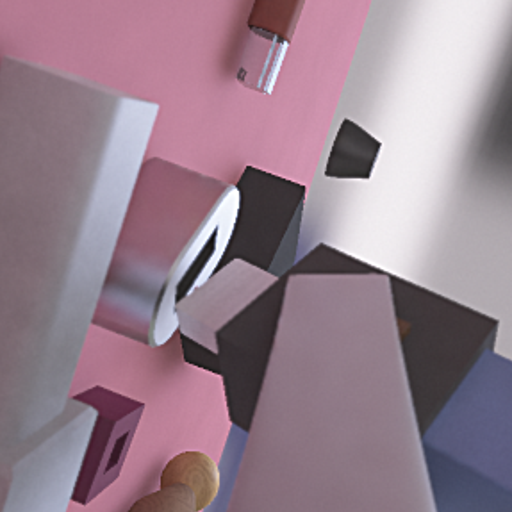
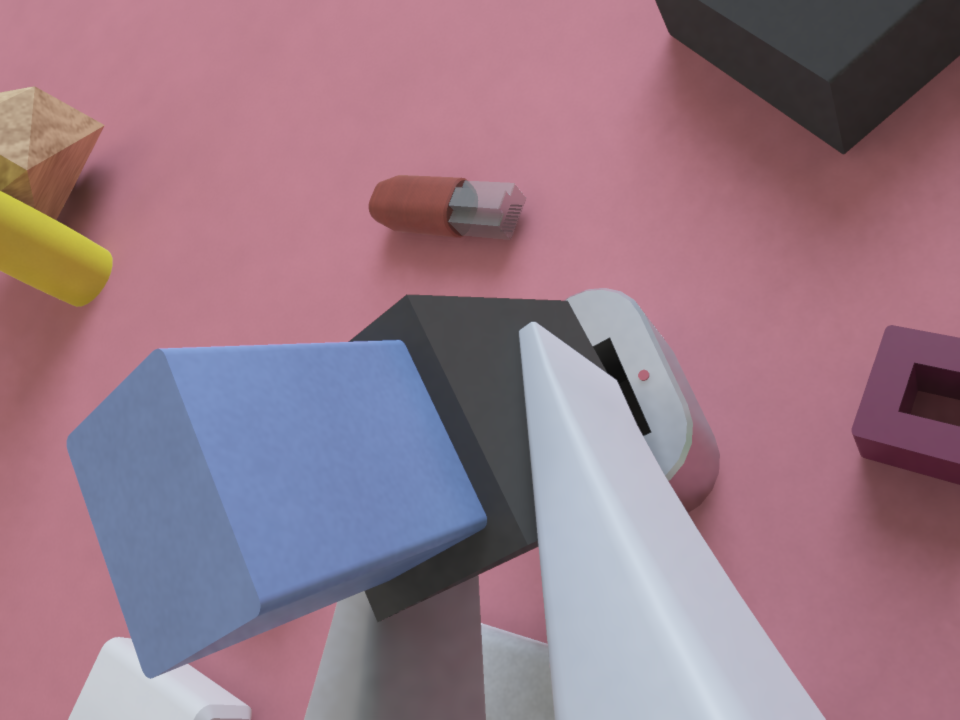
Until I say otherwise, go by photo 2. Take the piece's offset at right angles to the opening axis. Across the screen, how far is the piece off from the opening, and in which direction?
1.3 mm to the right
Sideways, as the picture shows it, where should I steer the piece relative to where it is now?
Further left
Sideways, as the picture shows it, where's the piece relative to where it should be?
Too far right
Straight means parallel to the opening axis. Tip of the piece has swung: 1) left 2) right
2
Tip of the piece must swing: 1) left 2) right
1
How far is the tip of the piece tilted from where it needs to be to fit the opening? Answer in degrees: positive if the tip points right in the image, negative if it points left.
+8°
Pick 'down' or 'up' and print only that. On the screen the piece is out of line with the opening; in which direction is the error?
down
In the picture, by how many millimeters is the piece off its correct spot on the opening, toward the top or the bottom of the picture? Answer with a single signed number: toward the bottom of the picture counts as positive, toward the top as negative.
+5.6 mm
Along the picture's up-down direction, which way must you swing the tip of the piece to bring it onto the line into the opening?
Downward
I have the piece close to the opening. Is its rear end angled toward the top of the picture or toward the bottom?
Bottom
